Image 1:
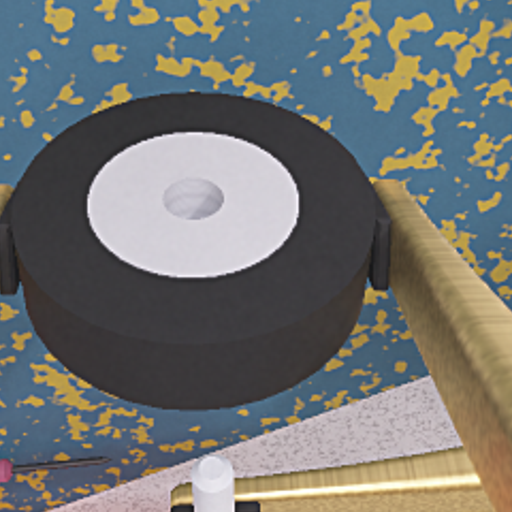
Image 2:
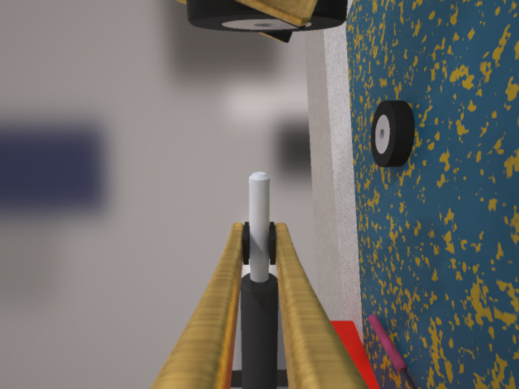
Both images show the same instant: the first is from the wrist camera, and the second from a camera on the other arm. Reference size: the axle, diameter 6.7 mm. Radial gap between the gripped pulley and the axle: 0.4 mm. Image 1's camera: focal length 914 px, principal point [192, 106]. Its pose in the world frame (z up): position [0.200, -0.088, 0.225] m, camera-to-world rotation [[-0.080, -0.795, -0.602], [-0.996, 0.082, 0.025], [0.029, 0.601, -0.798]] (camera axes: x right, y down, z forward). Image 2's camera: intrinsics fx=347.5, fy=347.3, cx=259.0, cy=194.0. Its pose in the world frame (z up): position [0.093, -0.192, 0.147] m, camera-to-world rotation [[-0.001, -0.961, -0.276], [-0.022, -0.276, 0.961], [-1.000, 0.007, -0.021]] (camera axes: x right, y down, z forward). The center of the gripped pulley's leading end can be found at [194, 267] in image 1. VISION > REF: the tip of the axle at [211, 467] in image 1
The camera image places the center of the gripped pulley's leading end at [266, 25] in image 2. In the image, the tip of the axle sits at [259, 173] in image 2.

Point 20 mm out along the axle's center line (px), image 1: [207, 389]
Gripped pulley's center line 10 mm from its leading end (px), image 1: [193, 211]
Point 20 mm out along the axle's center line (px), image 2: [259, 109]
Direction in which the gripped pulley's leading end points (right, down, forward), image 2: [0.00, 0.94, 0.34]
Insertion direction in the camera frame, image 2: [0.00, 0.95, 0.31]
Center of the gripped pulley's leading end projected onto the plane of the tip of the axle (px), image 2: [265, 172]
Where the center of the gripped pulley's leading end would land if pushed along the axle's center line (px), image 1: [206, 456]
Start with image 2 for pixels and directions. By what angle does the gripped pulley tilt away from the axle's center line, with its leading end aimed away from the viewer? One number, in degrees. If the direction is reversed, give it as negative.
2
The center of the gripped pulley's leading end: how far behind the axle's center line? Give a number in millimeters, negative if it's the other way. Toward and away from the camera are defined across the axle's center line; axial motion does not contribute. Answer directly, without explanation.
1
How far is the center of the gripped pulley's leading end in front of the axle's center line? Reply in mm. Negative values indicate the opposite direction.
-1
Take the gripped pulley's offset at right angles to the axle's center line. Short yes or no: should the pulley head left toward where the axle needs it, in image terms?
Yes
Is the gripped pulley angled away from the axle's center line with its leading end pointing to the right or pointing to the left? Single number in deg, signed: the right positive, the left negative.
0
